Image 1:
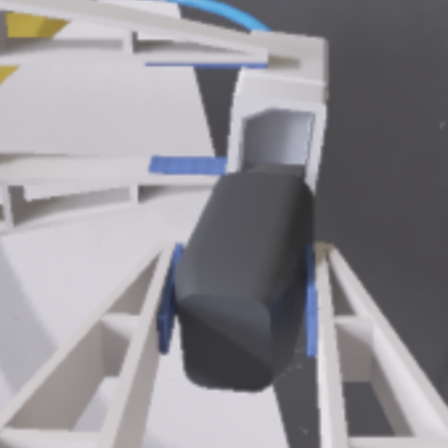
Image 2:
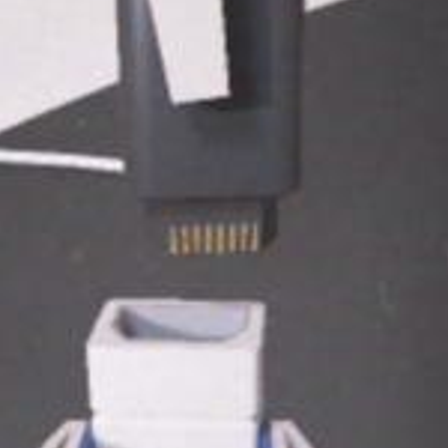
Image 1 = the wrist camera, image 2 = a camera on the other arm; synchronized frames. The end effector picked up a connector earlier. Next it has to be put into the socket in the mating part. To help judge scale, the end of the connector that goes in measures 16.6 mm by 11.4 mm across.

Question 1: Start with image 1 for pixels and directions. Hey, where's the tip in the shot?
(273,205)
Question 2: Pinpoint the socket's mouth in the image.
(274,153)
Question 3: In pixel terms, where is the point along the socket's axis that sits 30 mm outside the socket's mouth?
(262,239)
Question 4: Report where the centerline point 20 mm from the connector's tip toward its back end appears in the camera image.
(251,267)
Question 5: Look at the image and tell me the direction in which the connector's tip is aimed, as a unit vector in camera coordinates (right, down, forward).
[0.19, -0.53, 0.83]
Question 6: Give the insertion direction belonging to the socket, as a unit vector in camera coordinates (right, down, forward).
[0.09, -0.54, 0.83]
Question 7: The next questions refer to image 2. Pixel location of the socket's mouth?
(179,323)
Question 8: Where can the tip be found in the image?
(211,237)
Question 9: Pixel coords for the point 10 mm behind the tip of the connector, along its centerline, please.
(210,163)
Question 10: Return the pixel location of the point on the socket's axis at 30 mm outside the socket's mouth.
(174,96)
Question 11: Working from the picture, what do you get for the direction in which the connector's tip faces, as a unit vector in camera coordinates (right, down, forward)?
[0.01, 0.81, 0.58]
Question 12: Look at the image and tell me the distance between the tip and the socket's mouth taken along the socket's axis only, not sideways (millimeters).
11.6
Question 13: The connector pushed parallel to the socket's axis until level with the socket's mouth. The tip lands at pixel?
(212,321)
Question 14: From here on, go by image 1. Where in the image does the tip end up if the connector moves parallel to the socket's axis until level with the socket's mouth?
(276,174)
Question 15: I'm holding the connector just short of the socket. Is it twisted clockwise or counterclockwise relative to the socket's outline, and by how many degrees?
Counterclockwise, 8 degrees.
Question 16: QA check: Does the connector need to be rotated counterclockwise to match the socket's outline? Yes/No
No
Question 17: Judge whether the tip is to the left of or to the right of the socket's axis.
Right
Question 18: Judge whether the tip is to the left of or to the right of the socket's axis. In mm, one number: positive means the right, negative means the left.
1.0
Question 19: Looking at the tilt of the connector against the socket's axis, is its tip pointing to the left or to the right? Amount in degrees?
6° right
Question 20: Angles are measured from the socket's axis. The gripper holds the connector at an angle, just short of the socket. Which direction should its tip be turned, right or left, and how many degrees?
Left, 6 degrees
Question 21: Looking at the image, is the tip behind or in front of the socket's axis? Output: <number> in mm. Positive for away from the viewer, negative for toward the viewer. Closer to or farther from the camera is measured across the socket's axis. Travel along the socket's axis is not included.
4.3
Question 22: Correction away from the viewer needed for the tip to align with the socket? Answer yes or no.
No
